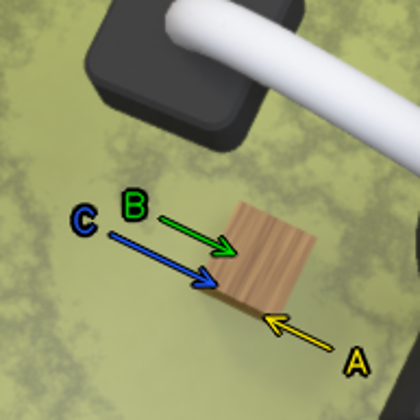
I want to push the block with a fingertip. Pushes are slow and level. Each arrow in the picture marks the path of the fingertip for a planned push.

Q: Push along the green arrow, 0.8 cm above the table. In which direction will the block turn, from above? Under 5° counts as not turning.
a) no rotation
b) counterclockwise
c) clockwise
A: a
